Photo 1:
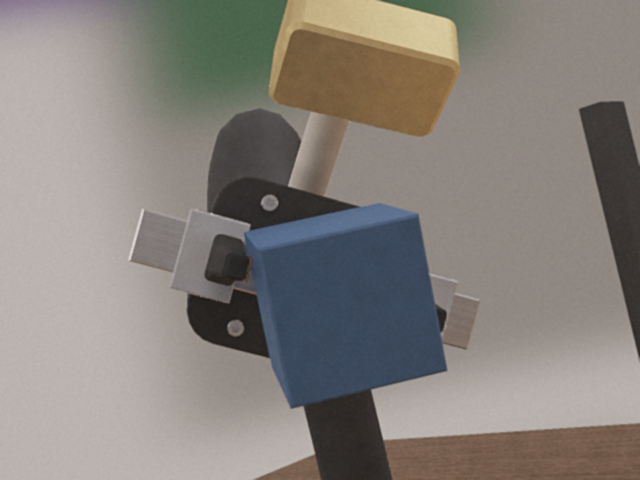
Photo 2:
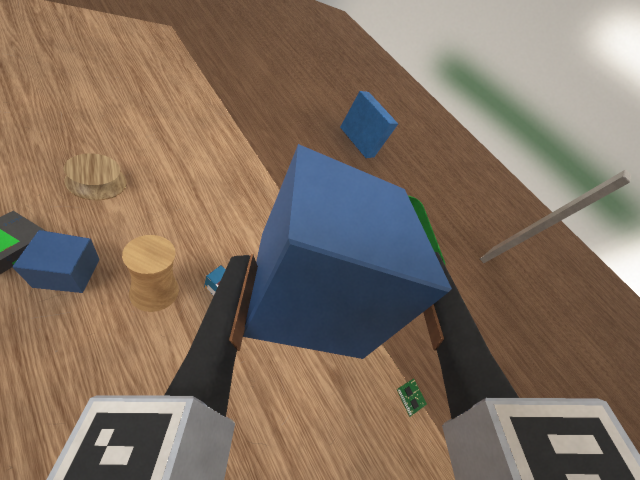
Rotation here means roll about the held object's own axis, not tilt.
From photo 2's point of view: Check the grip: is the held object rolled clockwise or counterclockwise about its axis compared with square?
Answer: clockwise
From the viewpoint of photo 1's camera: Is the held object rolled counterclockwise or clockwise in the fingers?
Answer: counterclockwise
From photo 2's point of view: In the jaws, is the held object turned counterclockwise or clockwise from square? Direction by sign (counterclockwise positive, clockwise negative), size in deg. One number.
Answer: -27
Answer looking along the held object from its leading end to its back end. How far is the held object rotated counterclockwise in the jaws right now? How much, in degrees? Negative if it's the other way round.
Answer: 27
